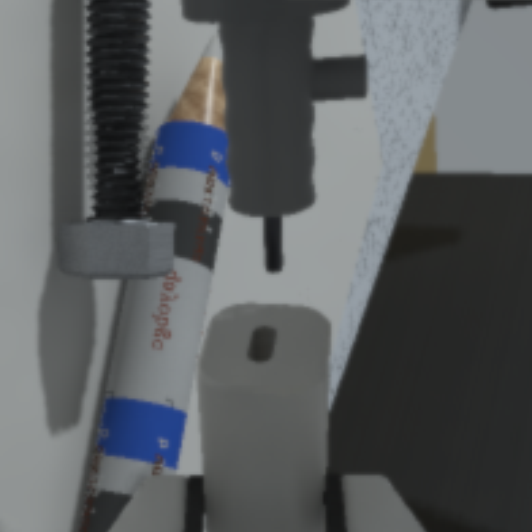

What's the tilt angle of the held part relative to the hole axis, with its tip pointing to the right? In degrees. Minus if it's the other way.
1

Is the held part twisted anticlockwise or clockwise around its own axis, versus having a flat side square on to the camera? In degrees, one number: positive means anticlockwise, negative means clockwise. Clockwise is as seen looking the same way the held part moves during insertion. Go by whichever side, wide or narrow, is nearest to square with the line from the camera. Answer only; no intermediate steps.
0

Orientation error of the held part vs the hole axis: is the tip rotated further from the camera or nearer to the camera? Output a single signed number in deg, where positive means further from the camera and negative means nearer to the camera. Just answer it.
-2

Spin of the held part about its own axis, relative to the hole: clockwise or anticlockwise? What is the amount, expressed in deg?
anticlockwise, 7°

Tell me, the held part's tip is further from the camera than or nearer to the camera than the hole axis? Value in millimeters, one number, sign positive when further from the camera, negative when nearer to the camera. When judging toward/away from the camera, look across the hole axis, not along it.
2.1

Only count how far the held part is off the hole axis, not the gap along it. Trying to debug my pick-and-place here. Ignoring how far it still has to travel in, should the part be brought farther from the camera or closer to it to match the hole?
Closer
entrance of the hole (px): (262, 343)
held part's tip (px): (273, 261)
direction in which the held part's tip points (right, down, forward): [0.10, 0.82, 0.56]
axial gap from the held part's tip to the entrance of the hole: 11.5 mm
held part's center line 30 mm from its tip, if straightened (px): (272, 24)
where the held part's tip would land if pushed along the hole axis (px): (274, 335)
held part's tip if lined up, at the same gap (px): (261, 269)
